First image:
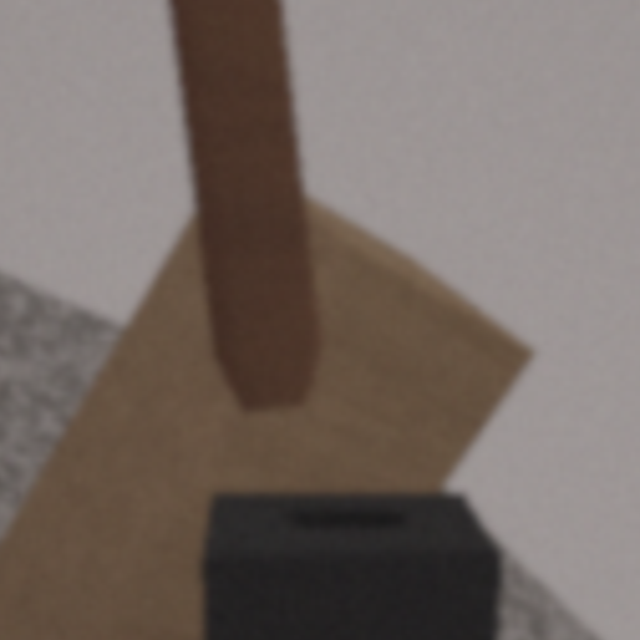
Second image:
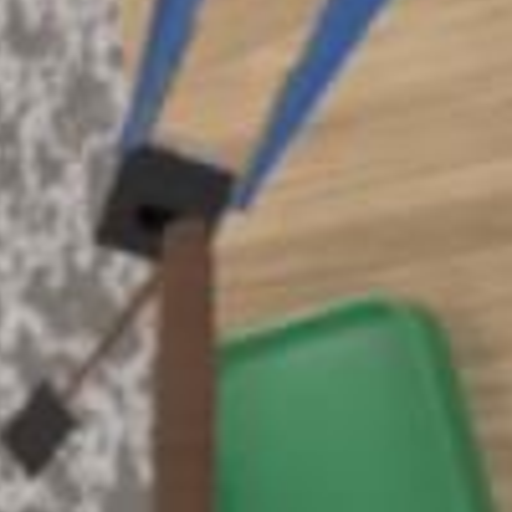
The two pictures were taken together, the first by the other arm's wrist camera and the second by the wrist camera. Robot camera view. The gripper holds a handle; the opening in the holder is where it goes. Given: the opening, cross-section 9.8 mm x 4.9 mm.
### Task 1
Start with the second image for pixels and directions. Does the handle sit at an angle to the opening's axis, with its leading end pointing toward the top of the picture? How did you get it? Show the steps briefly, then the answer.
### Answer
Leading end at [189, 223]
50 mm back along its center line: [186, 343]
If it were straight, that would be at [157, 286]
The difference has a component of 58.2 px toward the bottom of the picture
At about 7.36 px/mm, that's 58.2 / 7.36 = 7.9 mm
Its tail end leans asin(7.9 / 50) = 9° that way, so its leading end points toward the top of the picture
Answer: yes
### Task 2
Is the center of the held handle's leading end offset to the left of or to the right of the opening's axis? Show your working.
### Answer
Leading end at [189, 223], opening at [159, 220]
Gap along the axis ≈ 9.1 mm
Pushed straight in, it lands at [193, 215]
Its miss has a component of 33.4 px to the right
Scale that way ≈ 5.51 px/mm
Offset = 33.4 / 5.51 = 6.1 mm
Answer: right
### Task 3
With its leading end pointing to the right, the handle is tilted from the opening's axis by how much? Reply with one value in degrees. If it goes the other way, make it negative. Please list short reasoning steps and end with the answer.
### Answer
Leading end at [189, 223]
50 mm back along its center line: [186, 343]
If it were straight, that would be at [157, 286]
The difference has a component of 28.2 px to the right
At about 7.51 px/mm, that's 28.2 / 7.51 = 3.8 mm
Its tail end leans asin(3.8 / 50) = 4° that way, so its leading end points to the left
Answer: -4
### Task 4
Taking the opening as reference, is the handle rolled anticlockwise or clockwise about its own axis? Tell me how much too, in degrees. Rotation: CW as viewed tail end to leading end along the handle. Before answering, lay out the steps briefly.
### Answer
Across its leading end, its midline runs from [175, 225] to [202, 222]
Matched to the opening, that would run from [175, 219] to [202, 228]
So it's rolled about 24° anticlockwise
Answer: anticlockwise, 24 degrees
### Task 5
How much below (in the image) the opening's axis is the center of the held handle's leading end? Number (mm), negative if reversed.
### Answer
-1.0
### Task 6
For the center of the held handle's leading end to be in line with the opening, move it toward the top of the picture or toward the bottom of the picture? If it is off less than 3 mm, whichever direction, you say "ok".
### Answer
ok
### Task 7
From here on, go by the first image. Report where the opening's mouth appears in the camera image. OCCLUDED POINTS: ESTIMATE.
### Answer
[346, 518]
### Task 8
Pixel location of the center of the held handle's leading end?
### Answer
[276, 408]
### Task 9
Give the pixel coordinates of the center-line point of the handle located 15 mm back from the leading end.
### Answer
[249, 193]
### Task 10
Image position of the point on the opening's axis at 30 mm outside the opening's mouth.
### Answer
[354, 105]
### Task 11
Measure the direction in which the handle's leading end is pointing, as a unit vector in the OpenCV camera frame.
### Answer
[0.11, 0.98, 0.14]
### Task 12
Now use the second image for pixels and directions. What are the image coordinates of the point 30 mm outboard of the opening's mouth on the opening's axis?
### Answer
[139, 251]
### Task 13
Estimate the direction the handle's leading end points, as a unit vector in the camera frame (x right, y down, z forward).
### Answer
[-0.01, -0.30, 0.95]
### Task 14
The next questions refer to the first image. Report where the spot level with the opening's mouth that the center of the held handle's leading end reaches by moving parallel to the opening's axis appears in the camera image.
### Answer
[275, 530]
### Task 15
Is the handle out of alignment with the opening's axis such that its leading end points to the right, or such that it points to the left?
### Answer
right
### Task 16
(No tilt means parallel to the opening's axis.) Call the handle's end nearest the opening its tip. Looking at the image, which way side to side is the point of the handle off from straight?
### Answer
Right
